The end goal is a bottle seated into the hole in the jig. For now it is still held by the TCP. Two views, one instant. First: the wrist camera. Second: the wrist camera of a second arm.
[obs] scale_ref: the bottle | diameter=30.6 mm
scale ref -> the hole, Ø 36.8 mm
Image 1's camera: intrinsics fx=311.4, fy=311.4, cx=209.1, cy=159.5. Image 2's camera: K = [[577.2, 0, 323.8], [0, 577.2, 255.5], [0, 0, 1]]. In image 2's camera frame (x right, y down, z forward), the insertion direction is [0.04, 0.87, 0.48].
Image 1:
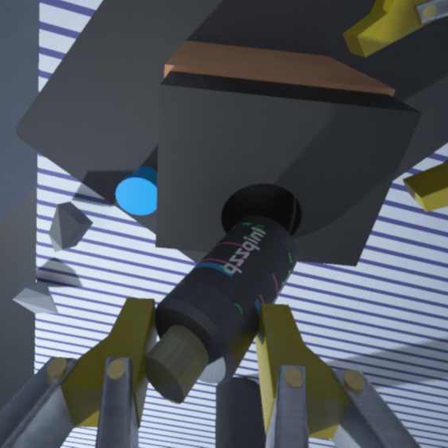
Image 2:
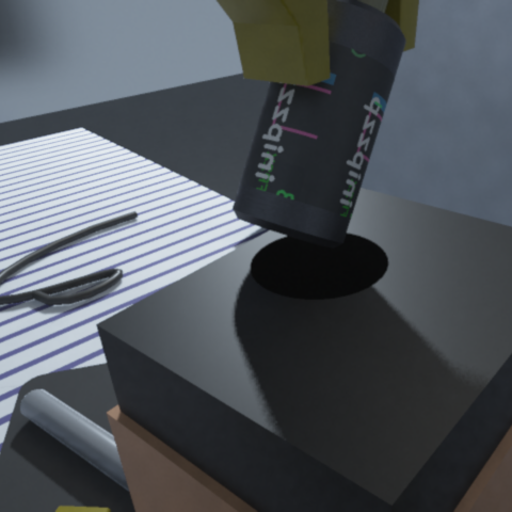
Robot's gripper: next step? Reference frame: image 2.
Tilt the bottle's rear end 21° left and 25° toward the camera, pivoting on its leading end. Move the bottle 8 mm right and 4 mm toward the camera. Then guide it straight in.
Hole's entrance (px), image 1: (261, 217)
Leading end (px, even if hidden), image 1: (265, 244)
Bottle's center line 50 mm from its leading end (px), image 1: (202, 326)
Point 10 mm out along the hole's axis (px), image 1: (263, 232)
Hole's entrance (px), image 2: (319, 261)
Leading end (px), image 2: (285, 233)
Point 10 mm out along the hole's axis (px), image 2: (317, 227)
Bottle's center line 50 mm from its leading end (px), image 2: (342, 49)
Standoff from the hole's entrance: 7 mm
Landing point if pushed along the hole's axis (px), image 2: (287, 256)
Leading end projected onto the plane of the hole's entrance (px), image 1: (263, 233)
